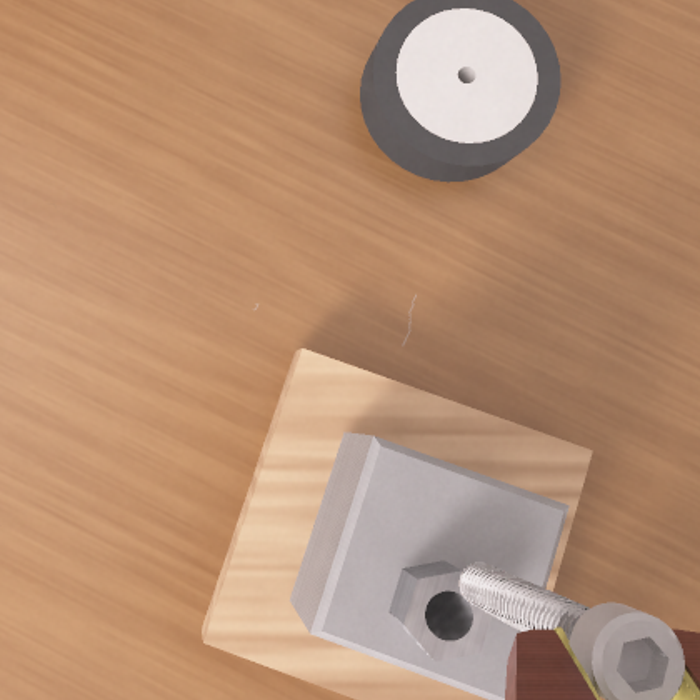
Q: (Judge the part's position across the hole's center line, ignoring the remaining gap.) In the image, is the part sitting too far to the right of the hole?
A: Yes
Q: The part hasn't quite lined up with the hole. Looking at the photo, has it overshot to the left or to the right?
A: It has overshot to the right.
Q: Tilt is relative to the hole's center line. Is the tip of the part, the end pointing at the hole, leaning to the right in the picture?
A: No
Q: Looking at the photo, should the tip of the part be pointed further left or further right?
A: It should be pointed further right.
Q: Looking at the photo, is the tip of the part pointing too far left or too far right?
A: It's pointing too far left.
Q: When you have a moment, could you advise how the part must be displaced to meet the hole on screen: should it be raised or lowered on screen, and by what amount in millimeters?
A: Lowered, 7.4 mm
